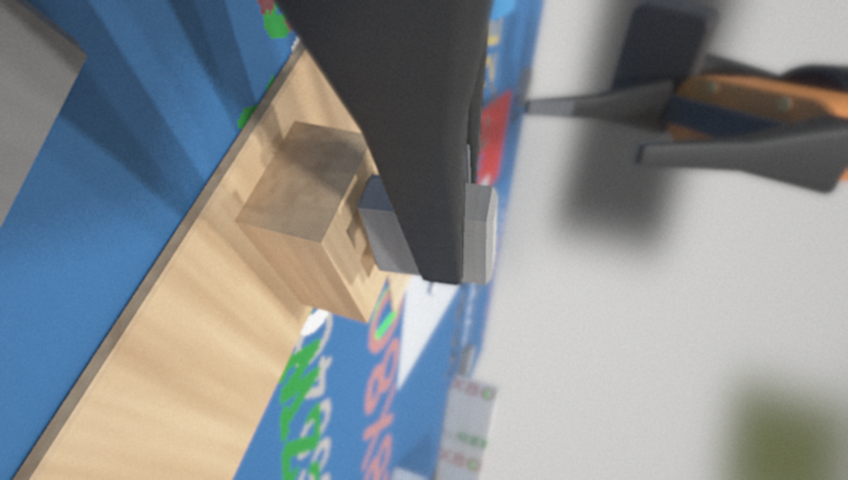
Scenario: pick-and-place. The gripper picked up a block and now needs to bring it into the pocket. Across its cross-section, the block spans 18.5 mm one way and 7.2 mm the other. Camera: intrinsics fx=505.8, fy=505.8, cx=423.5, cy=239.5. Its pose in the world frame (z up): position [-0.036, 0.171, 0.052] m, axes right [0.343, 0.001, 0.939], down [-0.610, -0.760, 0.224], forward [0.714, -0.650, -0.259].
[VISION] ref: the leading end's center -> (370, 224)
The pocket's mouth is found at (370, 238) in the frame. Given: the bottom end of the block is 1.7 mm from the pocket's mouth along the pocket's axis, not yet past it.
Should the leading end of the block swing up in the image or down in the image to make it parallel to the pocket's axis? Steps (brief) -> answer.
Leading end at (370, 224)
20 mm back along its center line: (484, 238)
If it were straight, that would be at (481, 251)
The difference has a component of 13.6 px up in the image
At about 6.04 px/mm, that's 13.6 / 6.04 = 2.3 mm
Its tail end leans asin(2.3 / 20) = 7° that way, so its leading end points down in the image
Final answer: Up
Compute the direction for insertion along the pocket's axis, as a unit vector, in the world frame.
[0.00, 0.00, -1.00]
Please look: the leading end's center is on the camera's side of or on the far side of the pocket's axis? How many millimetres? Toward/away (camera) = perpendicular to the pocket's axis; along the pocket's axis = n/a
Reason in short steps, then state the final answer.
Leading end at (370, 224), pocket at (370, 238)
Gap along the axis ≈ 1.7 mm
Pushed straight in, it lands at (361, 222)
Its miss has a component of 12.2 px towards the camera
Scale that way ≈ 2.04 px/mm
Offset = 12.2 / 2.04 = 6.0 mm
Final answer: Camera's side, 6.0 mm
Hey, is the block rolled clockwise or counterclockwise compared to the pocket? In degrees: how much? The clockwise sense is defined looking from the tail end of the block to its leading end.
Clockwise, 5 degrees
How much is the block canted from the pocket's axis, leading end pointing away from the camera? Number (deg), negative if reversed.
-4
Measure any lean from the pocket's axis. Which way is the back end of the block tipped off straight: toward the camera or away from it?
The back end is tipped away from the camera.
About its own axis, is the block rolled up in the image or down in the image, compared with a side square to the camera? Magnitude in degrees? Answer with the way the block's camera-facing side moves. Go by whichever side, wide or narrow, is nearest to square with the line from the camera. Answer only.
Up, 35 degrees
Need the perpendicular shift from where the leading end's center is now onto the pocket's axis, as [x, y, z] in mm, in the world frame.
[2.7, -5.8, 0.0]
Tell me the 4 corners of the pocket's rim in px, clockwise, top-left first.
(367, 191), (387, 246), (373, 280), (349, 229)
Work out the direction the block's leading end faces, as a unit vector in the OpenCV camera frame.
[-0.97, -0.12, 0.20]
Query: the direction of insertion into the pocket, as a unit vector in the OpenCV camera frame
[-0.94, -0.22, 0.26]
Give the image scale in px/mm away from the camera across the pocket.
1.9
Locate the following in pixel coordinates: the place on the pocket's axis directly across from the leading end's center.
(378, 240)
